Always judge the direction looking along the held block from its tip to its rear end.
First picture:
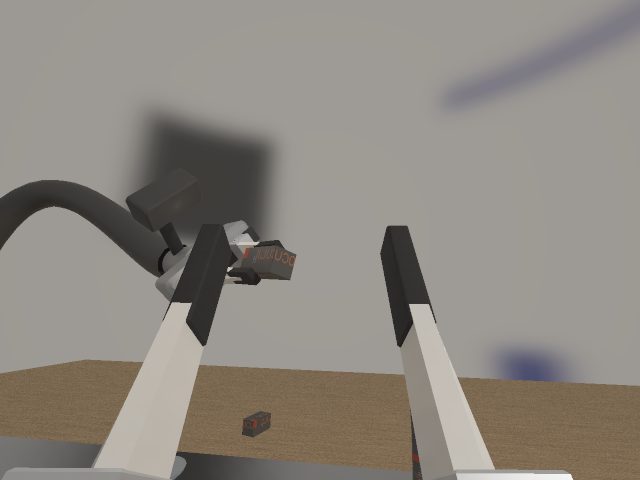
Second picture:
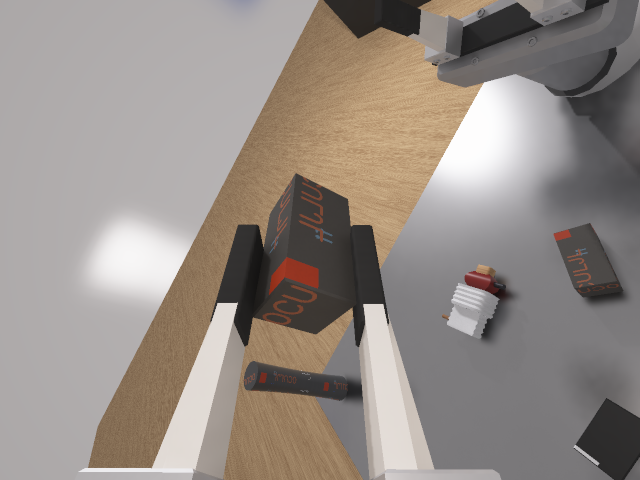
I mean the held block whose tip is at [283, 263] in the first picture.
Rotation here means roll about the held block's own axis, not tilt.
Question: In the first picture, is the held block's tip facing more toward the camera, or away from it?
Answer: Toward
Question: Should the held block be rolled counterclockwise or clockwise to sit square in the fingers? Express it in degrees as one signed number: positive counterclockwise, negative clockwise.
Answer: -31
